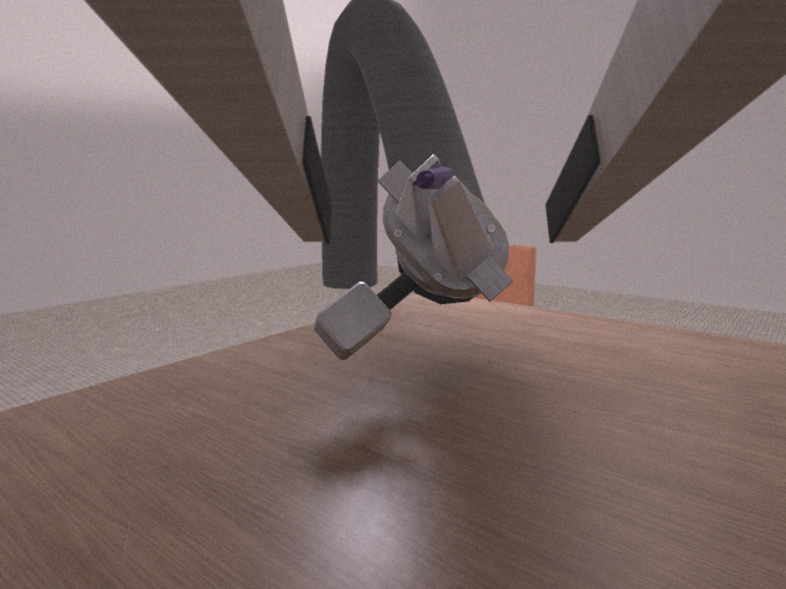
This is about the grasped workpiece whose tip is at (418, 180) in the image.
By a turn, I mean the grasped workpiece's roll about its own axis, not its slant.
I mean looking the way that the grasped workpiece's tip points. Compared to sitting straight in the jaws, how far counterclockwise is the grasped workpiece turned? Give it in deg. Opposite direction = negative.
11
